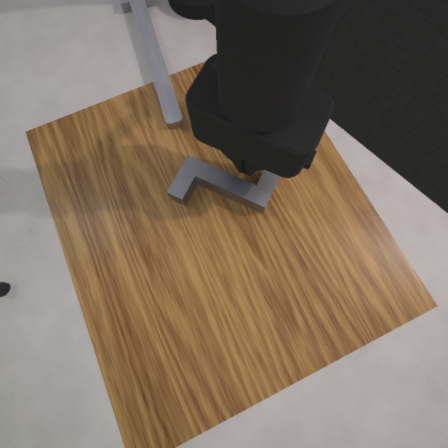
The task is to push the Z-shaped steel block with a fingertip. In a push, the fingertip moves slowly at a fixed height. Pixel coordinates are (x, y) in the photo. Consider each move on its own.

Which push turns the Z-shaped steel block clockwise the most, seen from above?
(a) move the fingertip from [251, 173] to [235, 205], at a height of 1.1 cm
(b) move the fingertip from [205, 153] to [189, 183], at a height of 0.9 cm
(a)
